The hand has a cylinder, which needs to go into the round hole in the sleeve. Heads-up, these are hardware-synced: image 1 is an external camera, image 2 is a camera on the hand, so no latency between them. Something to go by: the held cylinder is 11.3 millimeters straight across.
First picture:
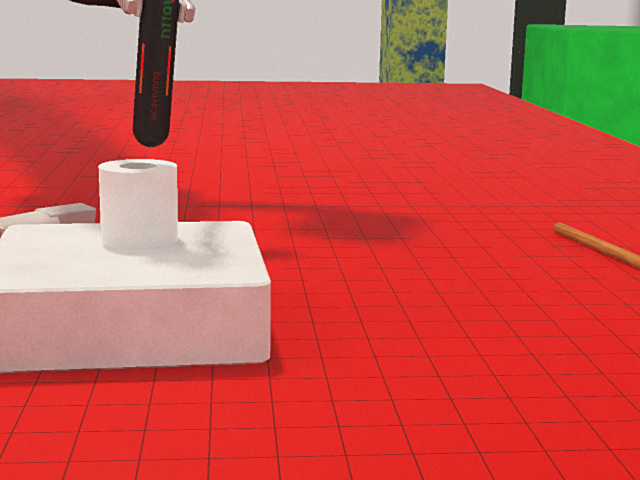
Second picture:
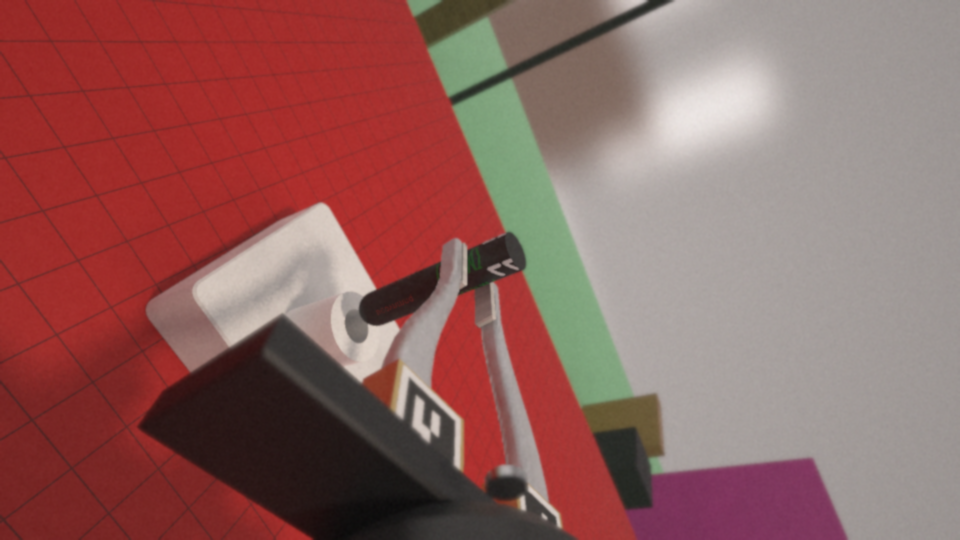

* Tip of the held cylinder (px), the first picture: (149, 146)
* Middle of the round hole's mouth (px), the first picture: (137, 165)
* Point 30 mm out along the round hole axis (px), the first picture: (135, 67)
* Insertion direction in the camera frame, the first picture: [-0.02, 0.97, 0.25]
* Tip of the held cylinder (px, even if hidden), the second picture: (364, 313)
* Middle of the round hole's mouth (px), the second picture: (356, 326)
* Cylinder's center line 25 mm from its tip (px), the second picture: (425, 288)
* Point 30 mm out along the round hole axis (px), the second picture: (433, 303)
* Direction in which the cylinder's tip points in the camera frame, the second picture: [-0.83, 0.34, 0.44]
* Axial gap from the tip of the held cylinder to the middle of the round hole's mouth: 5.8 mm
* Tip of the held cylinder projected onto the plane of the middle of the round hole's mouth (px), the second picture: (350, 317)
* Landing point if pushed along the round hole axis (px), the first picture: (150, 165)
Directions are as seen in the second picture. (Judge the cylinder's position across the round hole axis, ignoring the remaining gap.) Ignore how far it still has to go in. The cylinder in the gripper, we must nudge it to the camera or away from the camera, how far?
Away from the camera, 2.0 mm.
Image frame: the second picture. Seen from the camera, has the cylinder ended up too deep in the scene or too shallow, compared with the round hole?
Too shallow
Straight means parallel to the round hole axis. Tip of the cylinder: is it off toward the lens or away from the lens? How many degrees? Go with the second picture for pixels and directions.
Away from the lens, 3°
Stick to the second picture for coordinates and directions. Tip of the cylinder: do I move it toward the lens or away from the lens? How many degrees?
Toward the lens, 3°
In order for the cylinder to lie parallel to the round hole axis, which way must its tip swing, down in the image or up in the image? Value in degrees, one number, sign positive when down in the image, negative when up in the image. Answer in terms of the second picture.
-4
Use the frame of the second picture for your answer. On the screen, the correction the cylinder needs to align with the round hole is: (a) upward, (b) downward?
(b) downward
